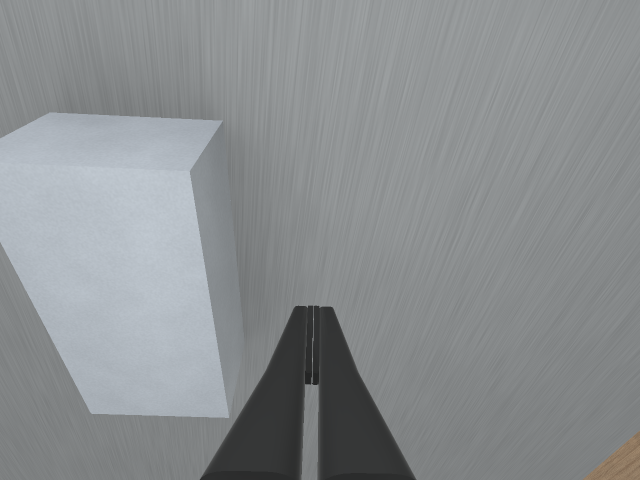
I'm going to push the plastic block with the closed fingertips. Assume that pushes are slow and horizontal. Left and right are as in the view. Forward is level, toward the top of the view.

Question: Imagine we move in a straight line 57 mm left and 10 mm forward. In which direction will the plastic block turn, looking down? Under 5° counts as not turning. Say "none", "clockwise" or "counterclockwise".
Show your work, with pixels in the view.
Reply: The push goes from (313, 311) to (153, 290).
In the view, it goes mostly left.
The center of mass is at (149, 282). Projected to the push's height, it's at (145, 291).
The push's line passes through the center of mass.
Pushing left, through the center of mass, slides it with almost no turn.
Answer: none

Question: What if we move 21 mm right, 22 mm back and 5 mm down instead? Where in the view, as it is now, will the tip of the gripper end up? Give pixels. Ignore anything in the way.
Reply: (365, 340)

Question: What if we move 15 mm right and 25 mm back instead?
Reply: (350, 355)

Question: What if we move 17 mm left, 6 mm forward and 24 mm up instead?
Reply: (257, 352)

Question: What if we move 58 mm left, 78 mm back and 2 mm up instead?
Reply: (194, 428)

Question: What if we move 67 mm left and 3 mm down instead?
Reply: (137, 303)
